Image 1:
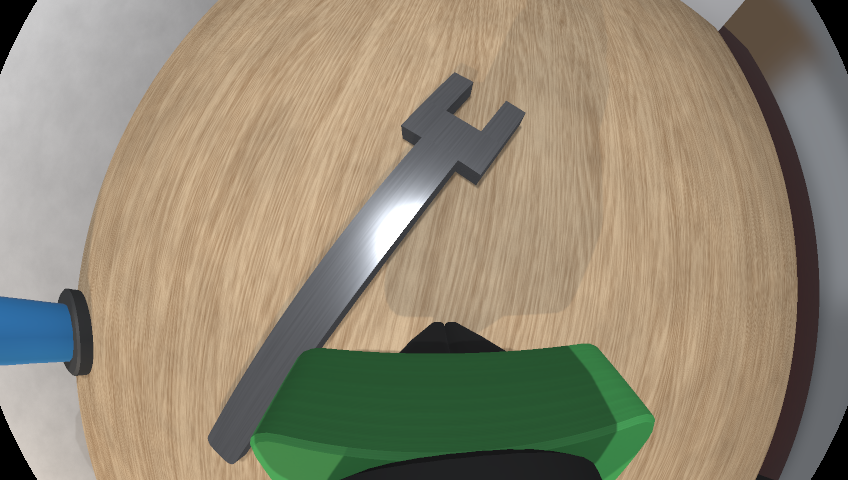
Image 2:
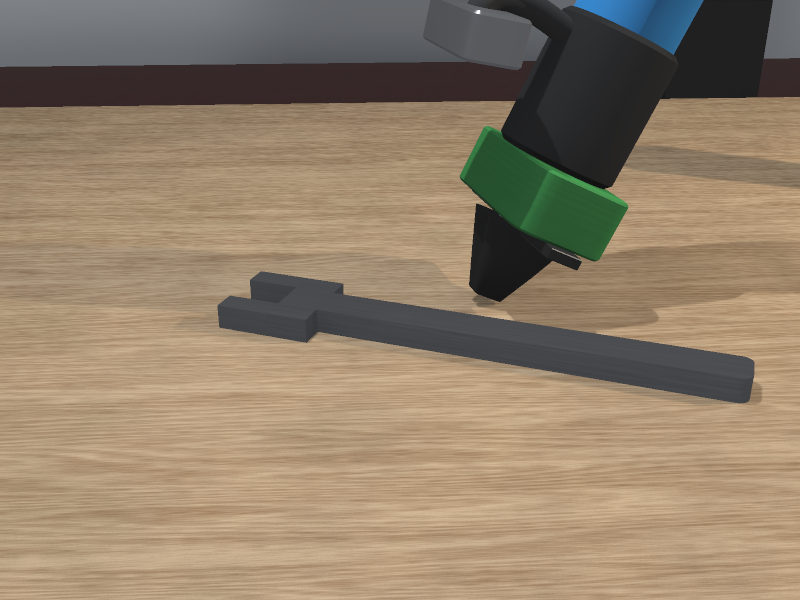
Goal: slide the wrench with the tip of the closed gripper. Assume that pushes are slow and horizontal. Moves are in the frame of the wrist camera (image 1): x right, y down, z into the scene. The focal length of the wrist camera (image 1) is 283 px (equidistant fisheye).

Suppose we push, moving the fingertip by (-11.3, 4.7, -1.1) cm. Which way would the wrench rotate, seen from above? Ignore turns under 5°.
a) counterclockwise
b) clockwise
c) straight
b

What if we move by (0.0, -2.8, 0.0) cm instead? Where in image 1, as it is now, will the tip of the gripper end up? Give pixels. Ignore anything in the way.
(444, 278)
